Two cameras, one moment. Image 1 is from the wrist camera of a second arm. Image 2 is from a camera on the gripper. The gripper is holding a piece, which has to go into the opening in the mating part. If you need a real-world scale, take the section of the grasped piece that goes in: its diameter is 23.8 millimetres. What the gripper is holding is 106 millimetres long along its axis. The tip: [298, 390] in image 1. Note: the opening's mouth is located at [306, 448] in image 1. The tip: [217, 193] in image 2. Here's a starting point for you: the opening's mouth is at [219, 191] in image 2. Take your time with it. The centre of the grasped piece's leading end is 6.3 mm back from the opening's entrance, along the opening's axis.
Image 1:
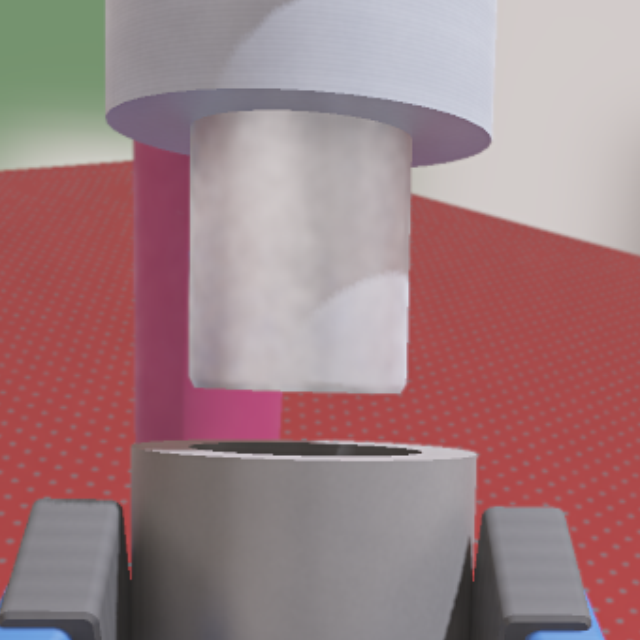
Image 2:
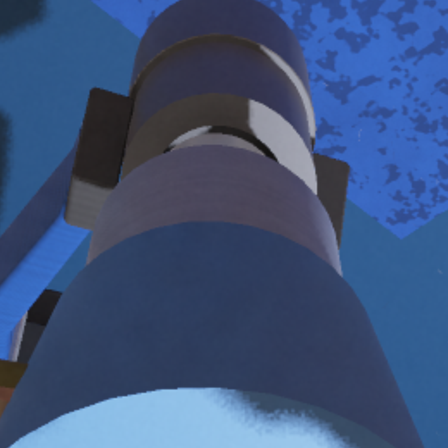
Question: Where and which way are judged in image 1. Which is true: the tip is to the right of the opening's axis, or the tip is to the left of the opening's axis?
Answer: left
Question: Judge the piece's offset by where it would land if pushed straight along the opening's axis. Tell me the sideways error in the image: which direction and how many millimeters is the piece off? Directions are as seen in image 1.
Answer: Left, 1.0 mm
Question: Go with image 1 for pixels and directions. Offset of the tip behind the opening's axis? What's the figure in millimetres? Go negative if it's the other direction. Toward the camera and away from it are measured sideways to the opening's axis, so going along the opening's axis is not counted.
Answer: +2.2
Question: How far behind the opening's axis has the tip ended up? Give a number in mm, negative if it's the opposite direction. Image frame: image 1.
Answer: +2.2
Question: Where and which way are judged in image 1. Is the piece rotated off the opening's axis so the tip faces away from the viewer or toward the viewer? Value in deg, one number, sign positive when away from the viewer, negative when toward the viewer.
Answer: 0
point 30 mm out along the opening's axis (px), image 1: [311, 168]
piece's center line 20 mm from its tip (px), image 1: [301, 206]
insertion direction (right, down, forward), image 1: [-0.03, 0.99, 0.12]
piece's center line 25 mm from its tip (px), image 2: [215, 257]
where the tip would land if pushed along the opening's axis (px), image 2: [217, 179]
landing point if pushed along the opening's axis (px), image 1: [297, 447]
